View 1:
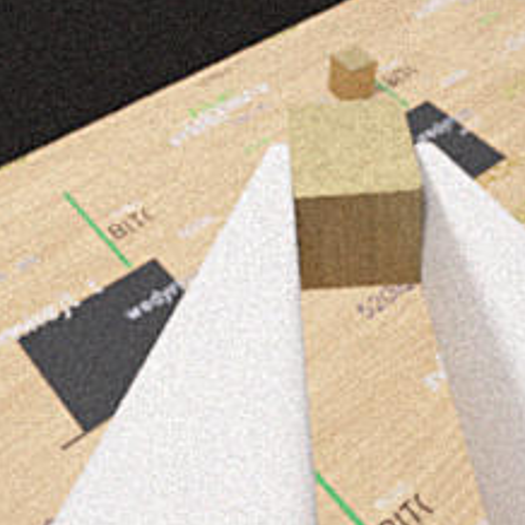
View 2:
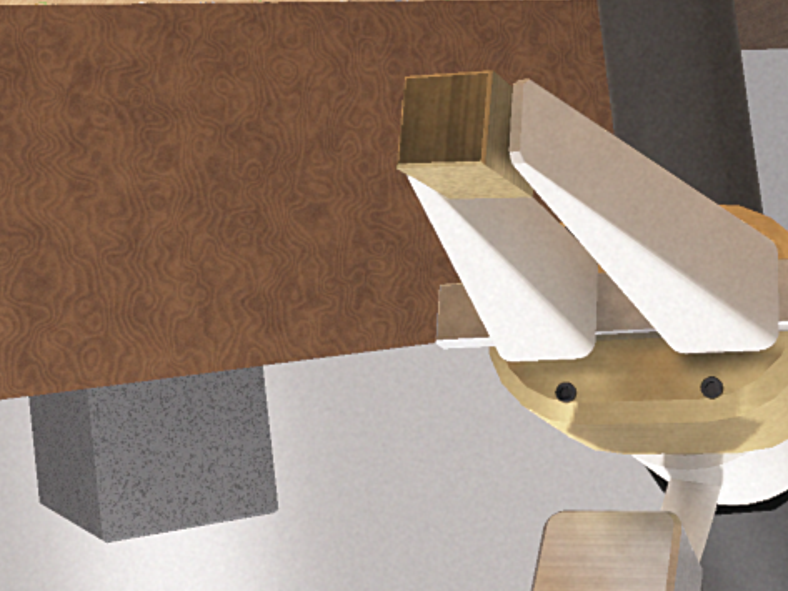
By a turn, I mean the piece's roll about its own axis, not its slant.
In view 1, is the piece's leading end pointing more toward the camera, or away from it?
away
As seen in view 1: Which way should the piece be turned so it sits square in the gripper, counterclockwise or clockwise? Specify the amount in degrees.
clockwise, 5°
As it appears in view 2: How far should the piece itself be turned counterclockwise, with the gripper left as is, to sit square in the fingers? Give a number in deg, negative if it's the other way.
5
